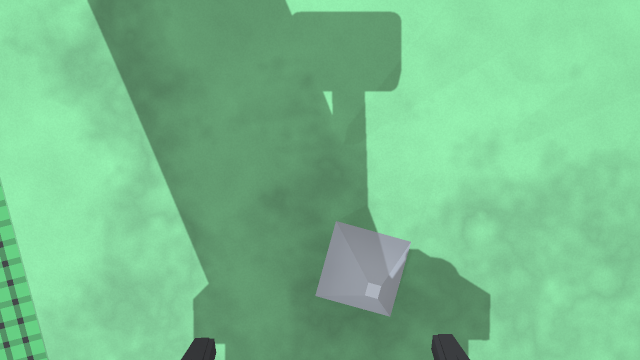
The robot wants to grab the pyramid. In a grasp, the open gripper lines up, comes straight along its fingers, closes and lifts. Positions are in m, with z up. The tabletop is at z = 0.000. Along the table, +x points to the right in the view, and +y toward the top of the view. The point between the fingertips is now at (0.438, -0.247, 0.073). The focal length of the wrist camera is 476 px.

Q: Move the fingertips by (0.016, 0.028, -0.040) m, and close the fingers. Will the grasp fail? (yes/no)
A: yes

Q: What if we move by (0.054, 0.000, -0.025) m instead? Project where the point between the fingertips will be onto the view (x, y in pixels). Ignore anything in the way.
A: (470, 319)

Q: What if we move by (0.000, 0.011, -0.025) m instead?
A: (323, 288)

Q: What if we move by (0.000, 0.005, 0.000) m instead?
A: (323, 326)
